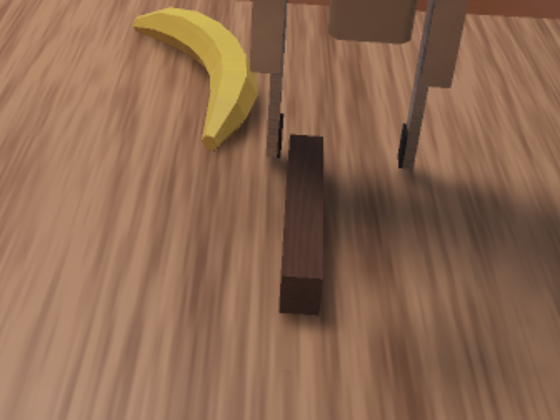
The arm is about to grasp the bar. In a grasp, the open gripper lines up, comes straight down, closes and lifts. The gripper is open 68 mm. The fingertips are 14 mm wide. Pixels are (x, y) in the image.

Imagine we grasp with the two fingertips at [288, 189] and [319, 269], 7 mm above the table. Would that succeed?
No.
